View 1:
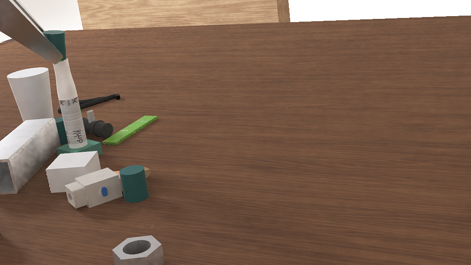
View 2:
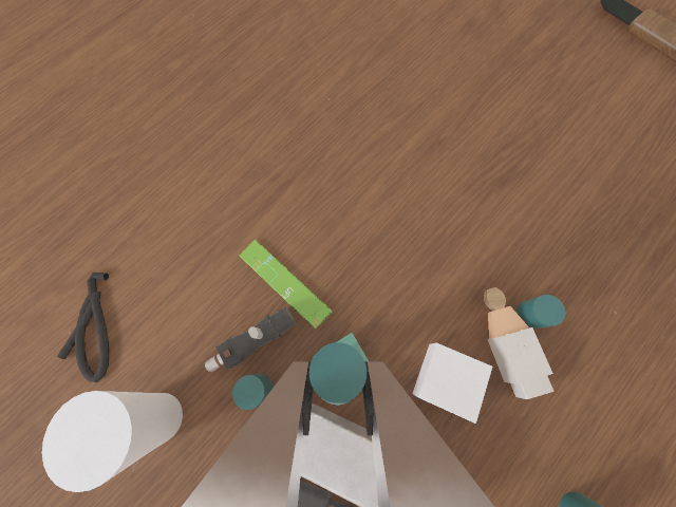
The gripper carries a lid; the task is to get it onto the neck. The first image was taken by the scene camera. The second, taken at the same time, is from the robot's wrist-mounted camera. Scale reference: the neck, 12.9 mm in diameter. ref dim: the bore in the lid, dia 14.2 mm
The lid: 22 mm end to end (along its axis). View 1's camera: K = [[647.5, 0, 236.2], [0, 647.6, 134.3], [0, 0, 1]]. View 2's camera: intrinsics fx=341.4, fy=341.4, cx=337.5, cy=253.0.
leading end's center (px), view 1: x=55, y=58
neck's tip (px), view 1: x=60, y=59
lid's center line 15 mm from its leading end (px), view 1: x=54, y=40
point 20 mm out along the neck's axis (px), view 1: x=55, y=36
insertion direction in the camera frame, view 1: [0.12, 0.94, 0.33]
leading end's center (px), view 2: x=338, y=378
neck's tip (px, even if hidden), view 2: x=337, y=368
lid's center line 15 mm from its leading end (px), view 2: x=338, y=374
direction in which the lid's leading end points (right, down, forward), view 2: [0.00, 0.43, 0.90]
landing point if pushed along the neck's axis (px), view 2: x=338, y=378
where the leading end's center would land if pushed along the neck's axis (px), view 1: x=55, y=60

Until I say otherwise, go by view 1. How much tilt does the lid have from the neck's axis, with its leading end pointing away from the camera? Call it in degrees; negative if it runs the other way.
+3

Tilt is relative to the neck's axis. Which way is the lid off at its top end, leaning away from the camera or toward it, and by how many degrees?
Toward the camera, 3°

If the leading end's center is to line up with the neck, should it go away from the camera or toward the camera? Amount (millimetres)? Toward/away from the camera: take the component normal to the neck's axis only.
0.3 mm away

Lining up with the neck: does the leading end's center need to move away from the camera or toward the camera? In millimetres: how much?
0.3 mm away

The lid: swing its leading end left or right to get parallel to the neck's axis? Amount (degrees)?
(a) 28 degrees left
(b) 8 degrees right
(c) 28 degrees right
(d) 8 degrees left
b

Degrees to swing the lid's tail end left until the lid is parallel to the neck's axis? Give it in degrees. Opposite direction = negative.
+8
